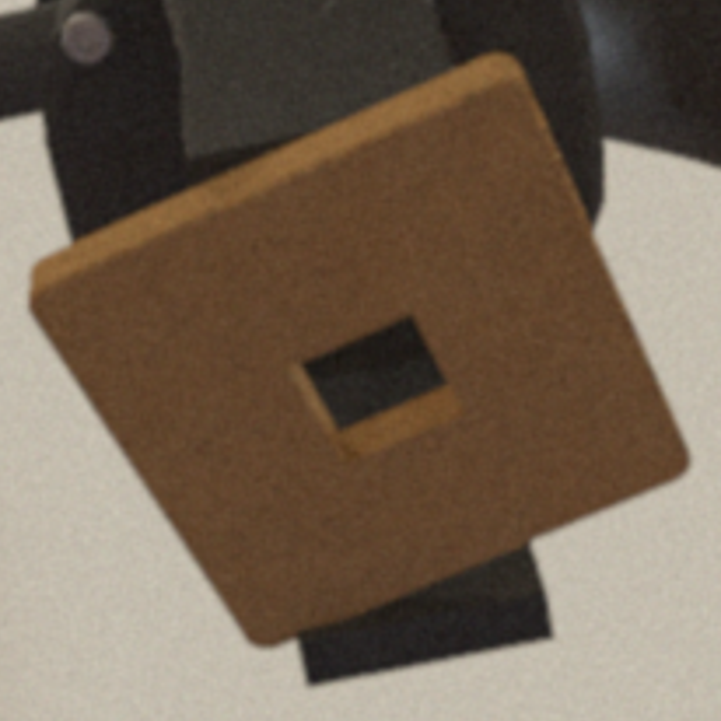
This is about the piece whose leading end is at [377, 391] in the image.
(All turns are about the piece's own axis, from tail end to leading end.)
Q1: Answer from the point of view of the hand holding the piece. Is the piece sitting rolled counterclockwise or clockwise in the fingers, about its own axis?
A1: Clockwise

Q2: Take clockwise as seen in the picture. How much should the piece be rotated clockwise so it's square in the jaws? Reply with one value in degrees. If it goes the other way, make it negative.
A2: +15

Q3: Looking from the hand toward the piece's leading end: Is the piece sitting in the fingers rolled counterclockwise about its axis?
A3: No
